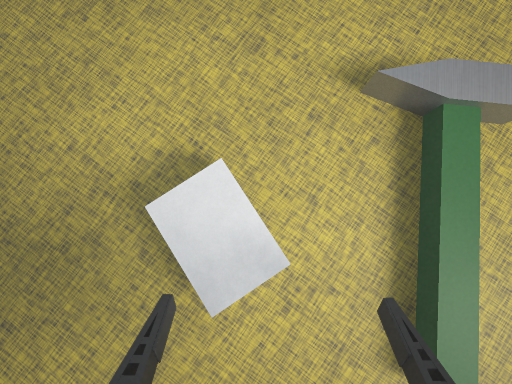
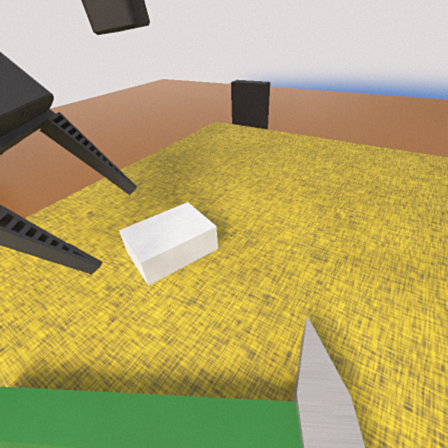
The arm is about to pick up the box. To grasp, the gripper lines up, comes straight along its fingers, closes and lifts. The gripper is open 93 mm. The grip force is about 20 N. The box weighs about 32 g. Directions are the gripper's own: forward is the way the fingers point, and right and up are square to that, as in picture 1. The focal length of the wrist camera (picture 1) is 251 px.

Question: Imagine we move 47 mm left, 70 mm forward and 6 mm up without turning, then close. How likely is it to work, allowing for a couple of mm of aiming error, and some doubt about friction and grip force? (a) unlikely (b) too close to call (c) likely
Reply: b

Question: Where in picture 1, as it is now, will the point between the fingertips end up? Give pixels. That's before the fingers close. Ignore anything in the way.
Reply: [202, 200]

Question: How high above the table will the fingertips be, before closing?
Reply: 15 mm

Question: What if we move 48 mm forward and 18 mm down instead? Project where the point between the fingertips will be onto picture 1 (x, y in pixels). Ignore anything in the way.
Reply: [271, 251]

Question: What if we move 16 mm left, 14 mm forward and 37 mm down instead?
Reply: [243, 318]

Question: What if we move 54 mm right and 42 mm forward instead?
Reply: [363, 238]

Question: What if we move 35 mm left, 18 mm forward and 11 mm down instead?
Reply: [209, 283]

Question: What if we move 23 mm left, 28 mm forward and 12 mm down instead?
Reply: [233, 268]

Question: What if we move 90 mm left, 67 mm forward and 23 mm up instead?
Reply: [129, 180]

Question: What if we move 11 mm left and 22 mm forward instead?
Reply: [254, 264]
